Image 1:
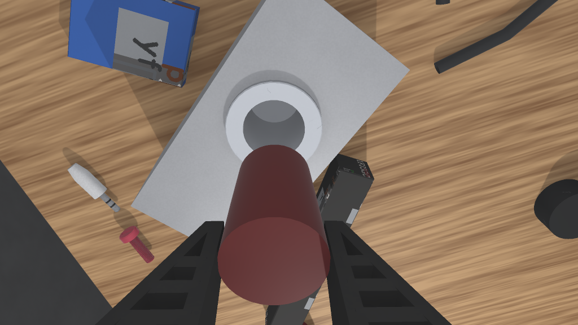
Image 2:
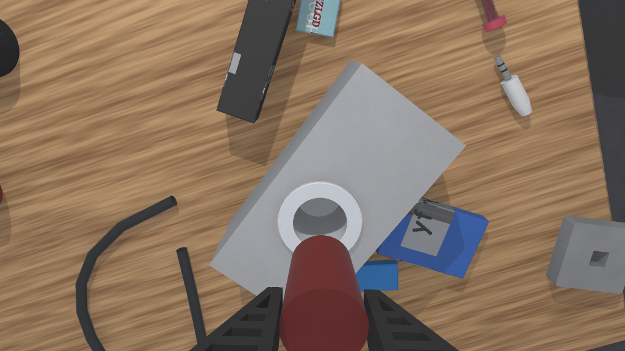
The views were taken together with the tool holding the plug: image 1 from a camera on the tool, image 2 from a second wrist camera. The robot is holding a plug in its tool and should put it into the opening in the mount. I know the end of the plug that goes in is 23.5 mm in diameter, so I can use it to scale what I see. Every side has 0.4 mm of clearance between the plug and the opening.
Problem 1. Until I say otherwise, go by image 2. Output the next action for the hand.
It's lined up and straight, so slide it straight in.
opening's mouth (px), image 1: (274, 129)
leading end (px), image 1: (274, 176)
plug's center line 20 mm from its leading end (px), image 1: (274, 214)
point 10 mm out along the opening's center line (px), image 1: (273, 140)
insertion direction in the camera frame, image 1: [-0.03, -0.45, 0.89]
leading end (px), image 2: (321, 262)
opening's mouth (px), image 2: (320, 223)
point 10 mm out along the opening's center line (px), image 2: (320, 232)
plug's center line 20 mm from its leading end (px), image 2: (322, 292)
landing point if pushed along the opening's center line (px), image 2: (319, 223)
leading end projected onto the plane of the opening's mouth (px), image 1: (274, 130)
